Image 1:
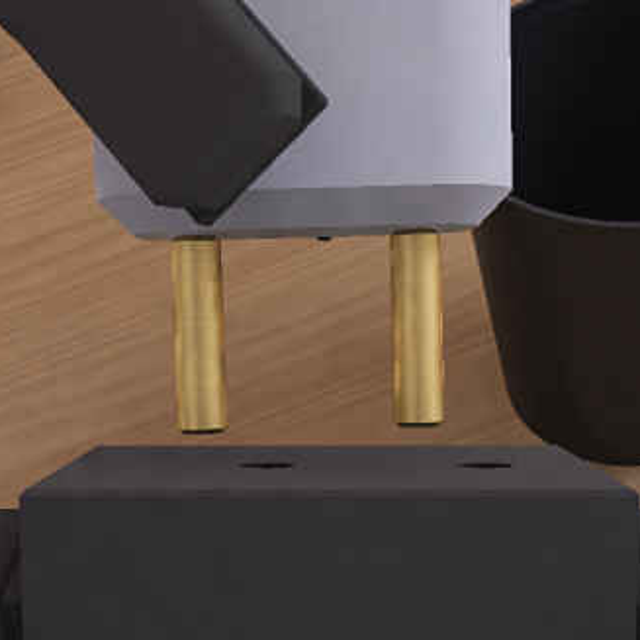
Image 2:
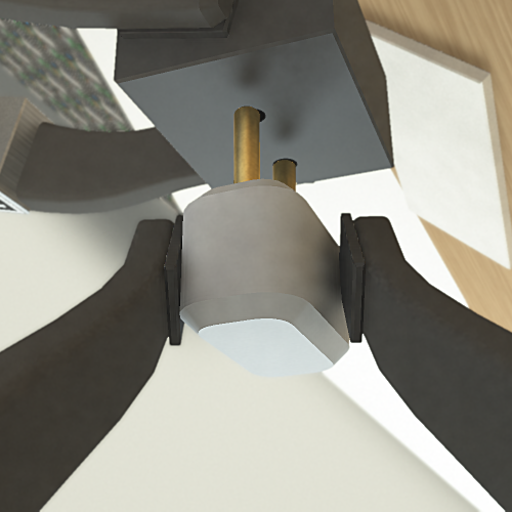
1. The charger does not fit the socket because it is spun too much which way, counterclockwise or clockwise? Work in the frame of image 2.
counterclockwise
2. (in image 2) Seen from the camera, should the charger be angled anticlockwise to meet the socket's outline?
No
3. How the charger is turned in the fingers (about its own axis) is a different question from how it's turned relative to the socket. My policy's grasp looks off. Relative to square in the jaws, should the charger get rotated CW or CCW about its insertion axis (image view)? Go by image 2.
CW
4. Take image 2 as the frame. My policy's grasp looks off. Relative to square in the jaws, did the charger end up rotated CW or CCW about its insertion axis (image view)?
CCW
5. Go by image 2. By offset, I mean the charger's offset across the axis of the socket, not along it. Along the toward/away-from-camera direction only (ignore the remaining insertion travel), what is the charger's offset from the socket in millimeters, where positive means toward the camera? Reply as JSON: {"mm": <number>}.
{"mm": 6}
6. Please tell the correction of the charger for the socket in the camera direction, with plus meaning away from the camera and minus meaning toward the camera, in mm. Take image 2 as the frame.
+6 mm
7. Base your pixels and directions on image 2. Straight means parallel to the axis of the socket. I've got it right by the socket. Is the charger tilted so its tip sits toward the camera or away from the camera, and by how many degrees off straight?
Tip away from the camera, 2°
